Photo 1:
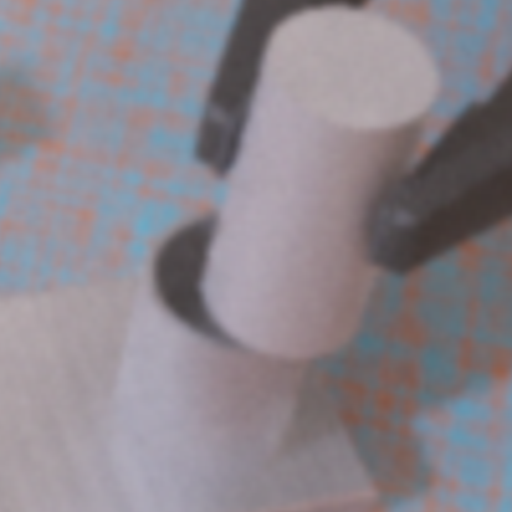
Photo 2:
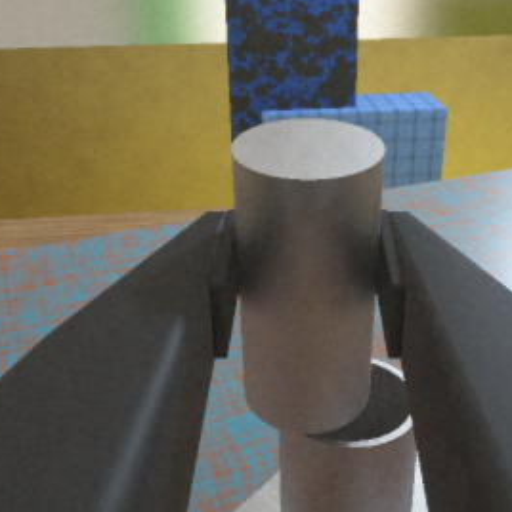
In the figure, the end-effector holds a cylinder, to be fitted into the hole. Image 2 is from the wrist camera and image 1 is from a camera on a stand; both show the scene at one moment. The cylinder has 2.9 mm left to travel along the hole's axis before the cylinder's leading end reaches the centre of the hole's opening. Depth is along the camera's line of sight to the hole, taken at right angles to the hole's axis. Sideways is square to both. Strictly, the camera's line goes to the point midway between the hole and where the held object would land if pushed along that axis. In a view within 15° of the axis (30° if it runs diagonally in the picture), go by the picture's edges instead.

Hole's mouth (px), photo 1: (233, 279)
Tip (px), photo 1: (282, 297)
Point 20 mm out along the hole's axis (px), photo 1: (250, 212)
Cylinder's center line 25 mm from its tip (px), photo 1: (310, 205)
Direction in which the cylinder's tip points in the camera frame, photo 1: [-0.03, 0.72, 0.69]
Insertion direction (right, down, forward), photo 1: [0.02, 0.68, 0.74]
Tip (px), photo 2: (306, 387)
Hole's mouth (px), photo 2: (349, 397)
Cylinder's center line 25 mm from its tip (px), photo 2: (307, 299)
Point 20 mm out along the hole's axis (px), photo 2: (351, 324)
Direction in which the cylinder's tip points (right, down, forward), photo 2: [0.00, 0.87, 0.49]
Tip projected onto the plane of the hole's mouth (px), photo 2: (306, 397)
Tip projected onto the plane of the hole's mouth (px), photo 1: (279, 306)

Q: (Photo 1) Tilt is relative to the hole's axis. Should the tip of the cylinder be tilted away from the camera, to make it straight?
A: Yes

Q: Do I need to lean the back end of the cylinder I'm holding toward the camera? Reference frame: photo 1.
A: Yes.

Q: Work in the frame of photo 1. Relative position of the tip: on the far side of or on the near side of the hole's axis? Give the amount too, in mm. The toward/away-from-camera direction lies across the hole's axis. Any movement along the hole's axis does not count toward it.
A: Near side, 3.3 mm

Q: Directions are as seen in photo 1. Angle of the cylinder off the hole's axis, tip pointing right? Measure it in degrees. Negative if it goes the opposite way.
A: -1
